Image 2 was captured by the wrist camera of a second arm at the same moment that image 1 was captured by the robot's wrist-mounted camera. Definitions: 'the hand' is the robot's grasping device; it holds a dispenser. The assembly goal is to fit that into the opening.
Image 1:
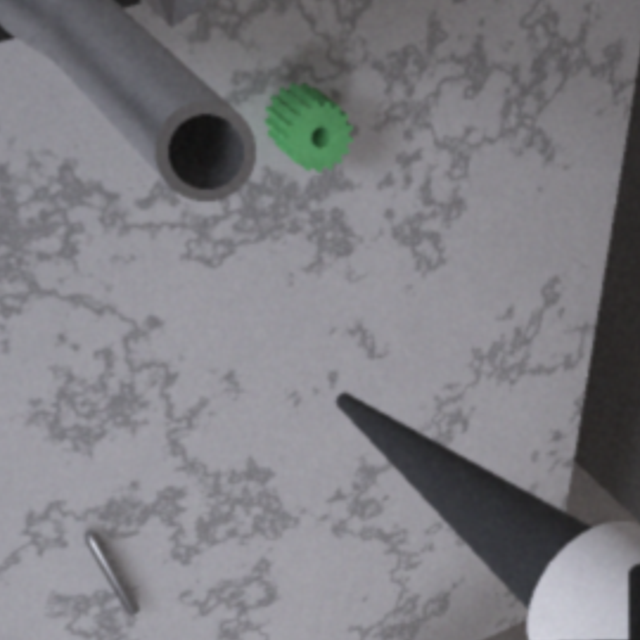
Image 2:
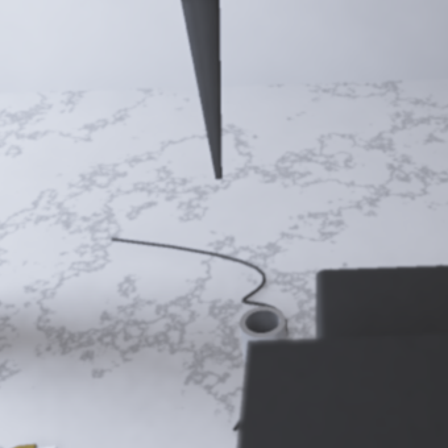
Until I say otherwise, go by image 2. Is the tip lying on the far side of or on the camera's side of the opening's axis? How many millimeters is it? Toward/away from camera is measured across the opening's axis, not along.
camera's side, 4.9 mm
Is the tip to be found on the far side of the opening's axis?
no
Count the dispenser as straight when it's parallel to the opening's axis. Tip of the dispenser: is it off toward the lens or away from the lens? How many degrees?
Toward the lens, 12°
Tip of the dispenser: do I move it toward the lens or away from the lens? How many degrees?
Away from the lens, 12°
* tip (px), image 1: [343, 400]
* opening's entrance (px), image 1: [207, 152]
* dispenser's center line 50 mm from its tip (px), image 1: [564, 571]
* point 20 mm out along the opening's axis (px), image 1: [259, 204]
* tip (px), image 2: [218, 178]
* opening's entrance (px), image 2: [262, 321]
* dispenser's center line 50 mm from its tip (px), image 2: [201, 9]
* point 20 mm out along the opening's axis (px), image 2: [258, 278]
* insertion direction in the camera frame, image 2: [0.03, 0.83, 0.56]
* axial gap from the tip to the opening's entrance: 64.2 mm
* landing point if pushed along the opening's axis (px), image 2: [237, 333]
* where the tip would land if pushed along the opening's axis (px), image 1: [158, 195]
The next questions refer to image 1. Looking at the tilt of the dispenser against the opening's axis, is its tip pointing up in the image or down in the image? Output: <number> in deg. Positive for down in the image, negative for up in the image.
+12
